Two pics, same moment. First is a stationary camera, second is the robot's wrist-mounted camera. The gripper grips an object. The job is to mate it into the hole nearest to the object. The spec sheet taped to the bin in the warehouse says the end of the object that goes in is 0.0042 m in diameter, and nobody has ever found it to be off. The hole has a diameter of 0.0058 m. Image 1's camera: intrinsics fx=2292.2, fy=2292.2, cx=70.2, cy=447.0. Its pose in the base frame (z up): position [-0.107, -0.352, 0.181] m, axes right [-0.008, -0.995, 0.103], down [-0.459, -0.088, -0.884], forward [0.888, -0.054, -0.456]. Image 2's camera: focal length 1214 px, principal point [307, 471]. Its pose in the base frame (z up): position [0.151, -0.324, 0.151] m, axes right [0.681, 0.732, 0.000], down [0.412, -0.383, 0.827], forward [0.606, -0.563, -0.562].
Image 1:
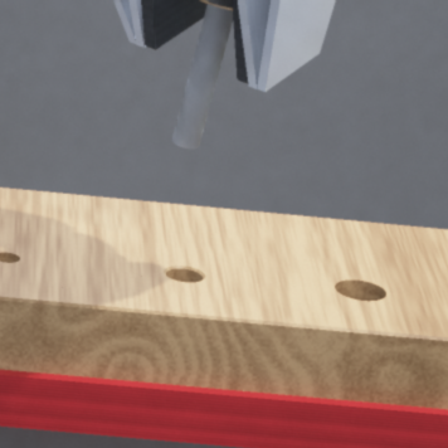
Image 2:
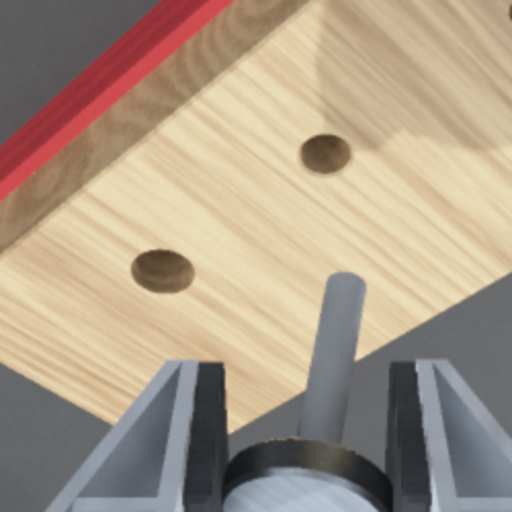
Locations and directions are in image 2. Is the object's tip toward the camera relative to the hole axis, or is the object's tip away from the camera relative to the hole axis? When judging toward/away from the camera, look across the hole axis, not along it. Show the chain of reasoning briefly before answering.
Image 2: leading end at [346, 285], hole at [325, 156]
Image 1: leading end at [185, 142], hole at [184, 274]
Let g be the gap along the axis, d the offset away from image 2's camera, and s the offset to the right in image 2
s ≈ 2.0 mm
In image 2 it looks 12.9 mm out along the axis: 0.66 g + 0.75 d - 0.01 s = 12.9
In image 1 it looks 19.7 mm out along the axis: 0.92 g + 0.31 d + 0.22 s = 19.7
Solving: g = 21.5 mm, d = -1.7 mm
Answer: Toward
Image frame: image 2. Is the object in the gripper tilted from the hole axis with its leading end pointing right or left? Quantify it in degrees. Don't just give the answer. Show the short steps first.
Leading end at [346, 285]
20 mm back along its center line: [318, 443]
If it were straight, that would be at [350, 445]
The difference has a component of 32.1 px left
At about 10.76 px/mm, that's 32.1 / 10.76 = 3.0 mm
Its tail end leans asin(3.0 / 20) = 9° that way, so its leading end points right
Answer: Right, 9°
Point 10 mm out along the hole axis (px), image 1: [192, 214]
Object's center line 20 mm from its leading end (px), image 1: [218, 20]
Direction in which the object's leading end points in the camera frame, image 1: [-0.21, 0.82, 0.54]
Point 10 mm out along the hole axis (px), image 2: [326, 219]
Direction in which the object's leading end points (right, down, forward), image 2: [0.15, -0.82, 0.56]
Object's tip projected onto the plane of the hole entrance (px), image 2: [342, 144]
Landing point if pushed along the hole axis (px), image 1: [168, 272]
